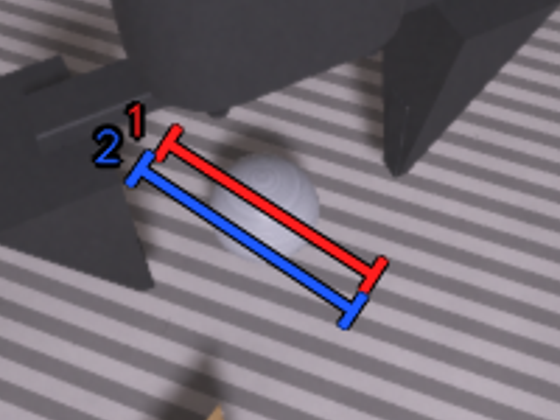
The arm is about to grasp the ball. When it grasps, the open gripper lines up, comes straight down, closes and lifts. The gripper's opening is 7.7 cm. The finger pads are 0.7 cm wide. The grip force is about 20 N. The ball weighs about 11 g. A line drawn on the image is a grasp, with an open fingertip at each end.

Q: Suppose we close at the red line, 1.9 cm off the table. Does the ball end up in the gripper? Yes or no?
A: Yes
